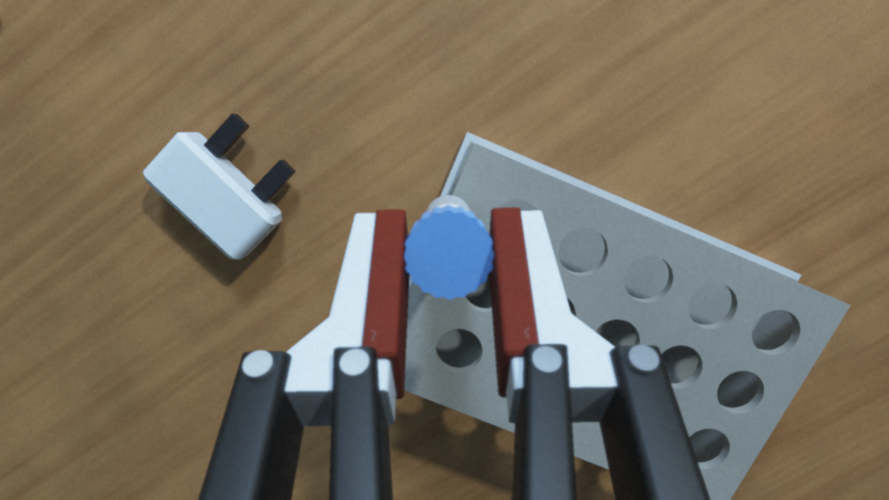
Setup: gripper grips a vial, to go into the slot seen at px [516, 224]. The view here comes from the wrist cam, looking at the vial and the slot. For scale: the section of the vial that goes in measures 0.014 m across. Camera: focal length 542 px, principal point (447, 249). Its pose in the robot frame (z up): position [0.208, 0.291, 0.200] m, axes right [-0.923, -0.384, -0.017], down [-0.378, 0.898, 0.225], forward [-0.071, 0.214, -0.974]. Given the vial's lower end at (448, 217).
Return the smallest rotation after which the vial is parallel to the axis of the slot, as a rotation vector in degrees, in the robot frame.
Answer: [-3, 0, 0]
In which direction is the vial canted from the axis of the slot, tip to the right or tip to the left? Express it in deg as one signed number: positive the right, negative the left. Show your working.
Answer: Tip at (448, 217)
50 mm back along its center line: (448, 246)
If it were straight, that would be at (444, 257)
The difference has a component of 4.1 px to the right
At about 4.71 px/mm, that's 4.1 / 4.71 = 0.9 mm
Its tail end leans asin(0.9 / 50) = 1° that way, so its tip points to the left
Answer: -1
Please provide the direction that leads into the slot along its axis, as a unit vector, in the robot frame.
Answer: [0.00, 0.00, -1.00]
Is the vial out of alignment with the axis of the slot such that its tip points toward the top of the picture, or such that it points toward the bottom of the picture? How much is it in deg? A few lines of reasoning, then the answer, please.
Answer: Tip at (448, 217)
50 mm back along its center line: (448, 246)
If it were straight, that would be at (444, 257)
The difference has a component of 11.3 px toward the top of the picture
At about 4.58 px/mm, that's 11.3 / 4.58 = 2.5 mm
Its tail end leans asin(2.5 / 50) = 3° that way, so its tip points toward the bottom of the picture
Answer: down, 3 degrees
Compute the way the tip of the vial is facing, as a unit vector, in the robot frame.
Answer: [0.00, 0.05, -1.00]
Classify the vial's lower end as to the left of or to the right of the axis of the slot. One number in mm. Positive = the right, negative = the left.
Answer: -20.7
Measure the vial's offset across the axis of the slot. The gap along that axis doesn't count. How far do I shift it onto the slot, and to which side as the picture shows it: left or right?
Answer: 20.7 mm to the right
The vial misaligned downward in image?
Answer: No
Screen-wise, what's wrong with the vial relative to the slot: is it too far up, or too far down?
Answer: It's too far up on the screen.
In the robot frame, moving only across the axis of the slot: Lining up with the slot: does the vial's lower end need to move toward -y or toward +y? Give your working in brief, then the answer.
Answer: Move to the right ≈ 20.7 mm, along [-0.92, -0.38, 0.00]
Move toward the bottom of the picture ≈ 2.1 mm, along [-0.38, 0.92, 0.00]
y: 20.7 × -0.38 + 2.1 × 0.92 = -5.9 mm
Answer: -y
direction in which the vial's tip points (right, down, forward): [0.00, -0.18, 0.98]
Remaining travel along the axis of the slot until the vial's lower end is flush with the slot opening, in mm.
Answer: Unclear when looking along the axis: roughly 0 to 7 mm. A look from the side would settle it.
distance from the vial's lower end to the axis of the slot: 20.8 mm
